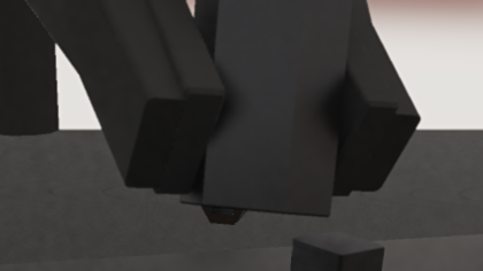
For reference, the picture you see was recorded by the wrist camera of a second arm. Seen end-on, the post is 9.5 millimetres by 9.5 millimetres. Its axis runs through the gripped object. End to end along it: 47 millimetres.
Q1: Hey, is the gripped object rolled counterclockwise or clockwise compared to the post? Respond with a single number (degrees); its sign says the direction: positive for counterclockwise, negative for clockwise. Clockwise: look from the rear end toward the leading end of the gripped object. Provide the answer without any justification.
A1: -22
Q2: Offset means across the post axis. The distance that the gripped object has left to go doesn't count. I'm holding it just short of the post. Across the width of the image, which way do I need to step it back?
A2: To the right.
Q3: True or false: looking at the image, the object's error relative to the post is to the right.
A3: False
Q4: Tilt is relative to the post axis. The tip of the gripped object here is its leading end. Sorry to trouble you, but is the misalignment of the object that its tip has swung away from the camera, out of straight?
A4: No
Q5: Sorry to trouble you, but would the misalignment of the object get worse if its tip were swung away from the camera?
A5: No
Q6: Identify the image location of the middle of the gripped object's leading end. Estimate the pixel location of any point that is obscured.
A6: [253, 210]
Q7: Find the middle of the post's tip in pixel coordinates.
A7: [338, 242]
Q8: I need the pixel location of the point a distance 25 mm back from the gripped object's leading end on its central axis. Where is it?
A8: [270, 22]
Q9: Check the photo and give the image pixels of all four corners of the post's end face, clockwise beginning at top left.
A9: [290, 238], [336, 230], [387, 246], [341, 255]
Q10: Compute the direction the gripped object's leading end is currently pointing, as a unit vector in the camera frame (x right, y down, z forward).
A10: [-0.09, 0.99, 0.13]
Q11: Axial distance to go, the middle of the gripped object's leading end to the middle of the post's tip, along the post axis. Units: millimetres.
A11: 3.5 mm
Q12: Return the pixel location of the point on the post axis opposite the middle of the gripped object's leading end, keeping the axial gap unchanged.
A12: [341, 217]
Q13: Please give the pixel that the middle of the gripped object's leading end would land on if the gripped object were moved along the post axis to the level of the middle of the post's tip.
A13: [251, 235]
